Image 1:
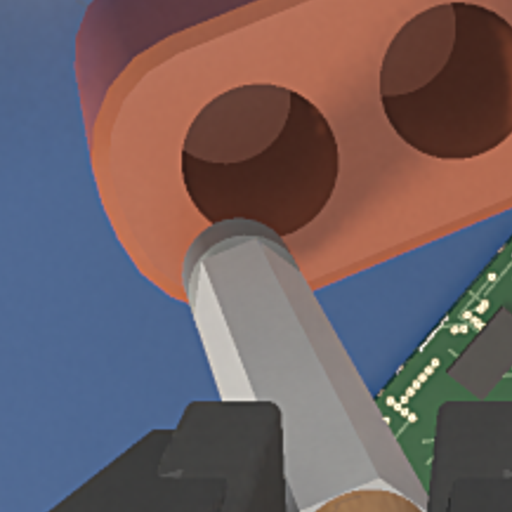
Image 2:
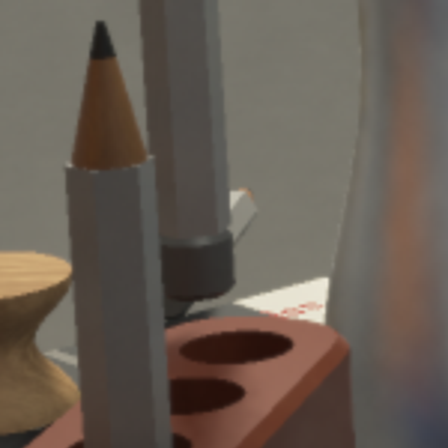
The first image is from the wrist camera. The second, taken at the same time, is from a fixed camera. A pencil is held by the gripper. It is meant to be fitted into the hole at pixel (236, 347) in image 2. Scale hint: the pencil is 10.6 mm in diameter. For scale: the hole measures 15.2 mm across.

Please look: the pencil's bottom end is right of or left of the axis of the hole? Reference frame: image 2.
Left

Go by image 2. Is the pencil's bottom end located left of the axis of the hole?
Yes

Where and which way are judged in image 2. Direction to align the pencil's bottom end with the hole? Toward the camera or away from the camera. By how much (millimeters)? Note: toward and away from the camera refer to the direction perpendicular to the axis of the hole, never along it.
Toward, 8 mm

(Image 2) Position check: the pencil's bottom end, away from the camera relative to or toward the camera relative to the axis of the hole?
Away

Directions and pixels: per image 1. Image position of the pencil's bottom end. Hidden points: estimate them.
[237, 270]

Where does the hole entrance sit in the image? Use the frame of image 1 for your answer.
[260, 162]

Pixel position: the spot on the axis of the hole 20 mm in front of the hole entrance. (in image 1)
[287, 209]

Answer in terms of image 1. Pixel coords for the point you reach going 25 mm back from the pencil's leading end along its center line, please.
[270, 344]

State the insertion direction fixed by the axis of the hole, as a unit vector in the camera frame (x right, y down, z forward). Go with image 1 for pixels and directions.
[-0.23, -0.36, 0.90]

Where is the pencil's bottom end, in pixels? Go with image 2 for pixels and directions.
[196, 292]

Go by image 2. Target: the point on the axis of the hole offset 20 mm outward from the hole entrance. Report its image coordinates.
[228, 199]

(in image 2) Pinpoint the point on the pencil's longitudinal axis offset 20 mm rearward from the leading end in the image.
[187, 147]

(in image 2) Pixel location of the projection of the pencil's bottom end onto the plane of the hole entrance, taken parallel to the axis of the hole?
[198, 331]

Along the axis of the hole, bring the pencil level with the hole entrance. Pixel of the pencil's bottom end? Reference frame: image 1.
[231, 256]

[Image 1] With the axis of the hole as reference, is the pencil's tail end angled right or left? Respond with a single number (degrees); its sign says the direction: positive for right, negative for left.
0.5
